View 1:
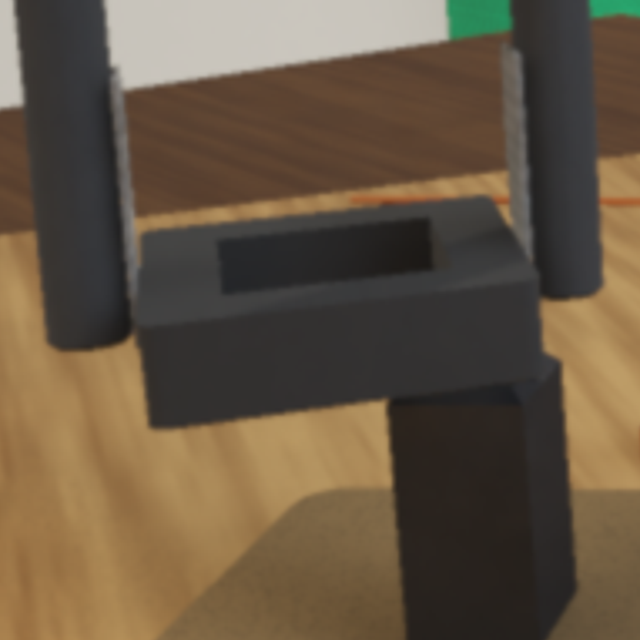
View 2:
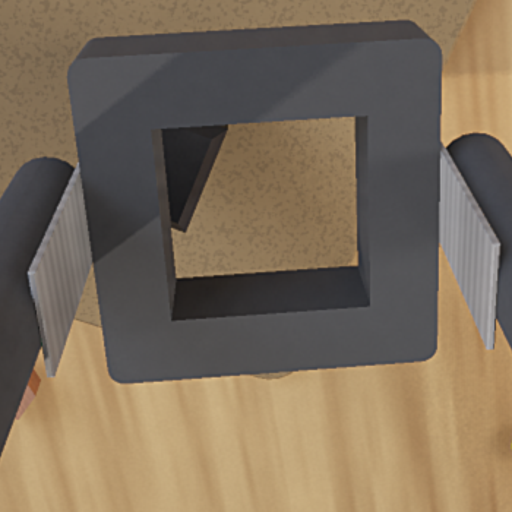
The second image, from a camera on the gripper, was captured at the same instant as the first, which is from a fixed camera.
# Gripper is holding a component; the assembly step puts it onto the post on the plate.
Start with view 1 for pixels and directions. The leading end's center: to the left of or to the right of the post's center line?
left
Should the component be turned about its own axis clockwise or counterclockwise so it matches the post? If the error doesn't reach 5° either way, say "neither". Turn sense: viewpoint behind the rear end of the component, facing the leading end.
clockwise
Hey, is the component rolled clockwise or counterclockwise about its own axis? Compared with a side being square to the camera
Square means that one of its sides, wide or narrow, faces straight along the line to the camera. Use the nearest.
counterclockwise
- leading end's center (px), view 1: [340, 349]
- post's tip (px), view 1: [475, 368]
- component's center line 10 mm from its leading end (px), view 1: [334, 281]
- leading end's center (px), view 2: [262, 186]
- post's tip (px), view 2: [148, 165]
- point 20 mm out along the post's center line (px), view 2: [136, 213]
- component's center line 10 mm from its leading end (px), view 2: [264, 211]
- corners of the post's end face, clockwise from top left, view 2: [117, 104], [211, 139], [178, 223], [86, 191]
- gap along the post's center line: 4.5 mm
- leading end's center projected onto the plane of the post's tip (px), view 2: [261, 177]
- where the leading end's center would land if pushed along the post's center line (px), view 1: [343, 379]
